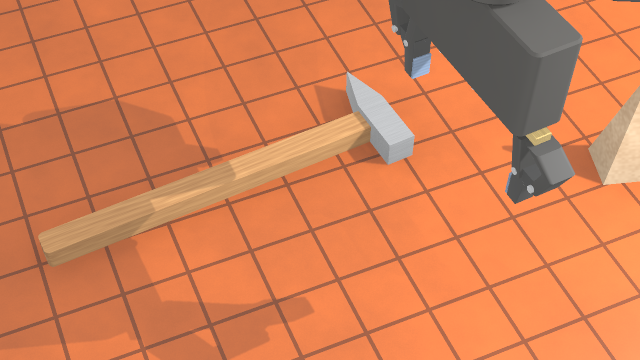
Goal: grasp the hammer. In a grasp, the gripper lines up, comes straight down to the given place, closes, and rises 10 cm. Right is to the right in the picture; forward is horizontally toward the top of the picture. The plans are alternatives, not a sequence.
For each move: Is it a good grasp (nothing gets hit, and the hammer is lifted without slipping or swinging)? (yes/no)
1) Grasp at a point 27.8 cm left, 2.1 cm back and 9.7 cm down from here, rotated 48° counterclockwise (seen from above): no
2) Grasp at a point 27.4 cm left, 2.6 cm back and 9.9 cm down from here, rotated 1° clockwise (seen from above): no
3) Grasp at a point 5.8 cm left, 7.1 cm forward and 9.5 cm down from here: yes
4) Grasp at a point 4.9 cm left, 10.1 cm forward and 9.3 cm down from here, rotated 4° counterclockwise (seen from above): yes
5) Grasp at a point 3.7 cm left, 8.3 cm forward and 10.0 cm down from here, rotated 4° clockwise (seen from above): no
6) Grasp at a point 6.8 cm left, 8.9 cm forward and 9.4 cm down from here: yes
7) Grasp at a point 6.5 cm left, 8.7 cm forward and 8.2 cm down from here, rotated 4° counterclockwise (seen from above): no
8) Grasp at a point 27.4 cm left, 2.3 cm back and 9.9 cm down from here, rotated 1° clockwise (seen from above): no
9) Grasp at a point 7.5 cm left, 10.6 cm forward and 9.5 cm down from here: yes
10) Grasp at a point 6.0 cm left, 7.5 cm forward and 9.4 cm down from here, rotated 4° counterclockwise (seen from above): yes
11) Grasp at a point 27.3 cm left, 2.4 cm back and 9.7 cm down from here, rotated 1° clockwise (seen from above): no
